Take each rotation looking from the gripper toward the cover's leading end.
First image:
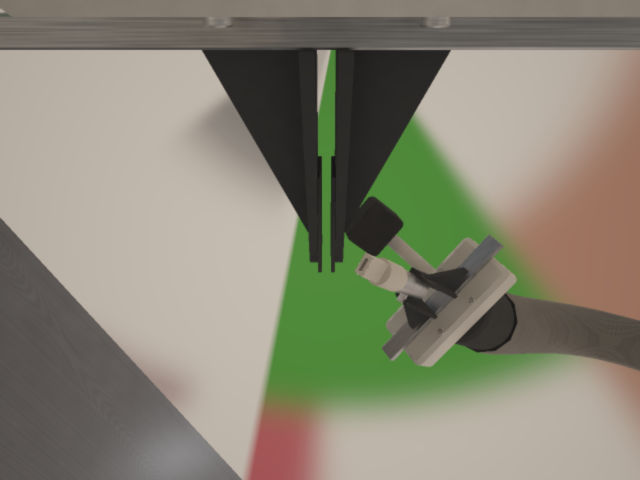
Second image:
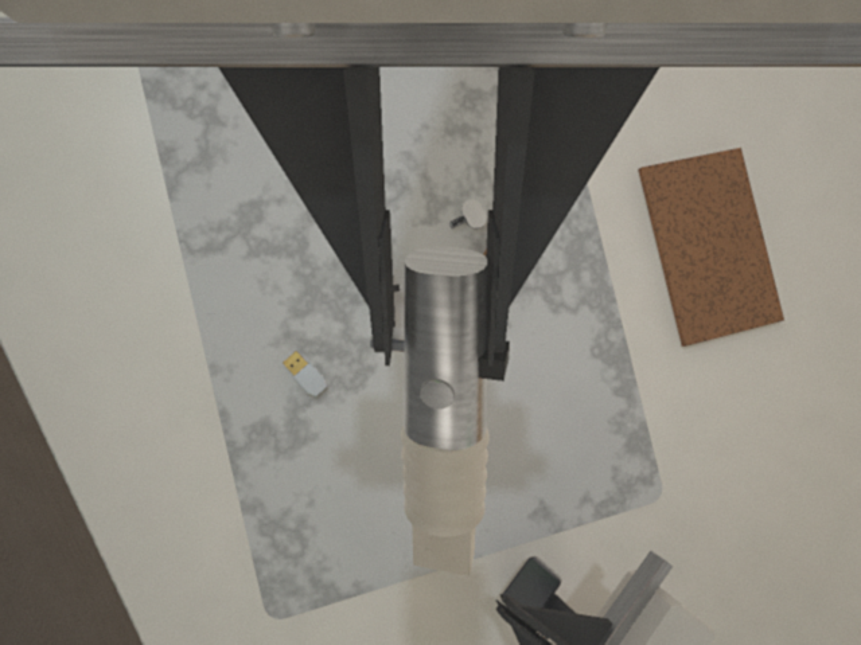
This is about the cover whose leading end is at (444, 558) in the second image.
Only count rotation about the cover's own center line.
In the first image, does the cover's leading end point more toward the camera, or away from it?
toward
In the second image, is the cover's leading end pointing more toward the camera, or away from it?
away
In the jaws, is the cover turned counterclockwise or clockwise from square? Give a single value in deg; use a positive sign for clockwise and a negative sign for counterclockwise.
+13
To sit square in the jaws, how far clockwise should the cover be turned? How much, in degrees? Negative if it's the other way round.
-13
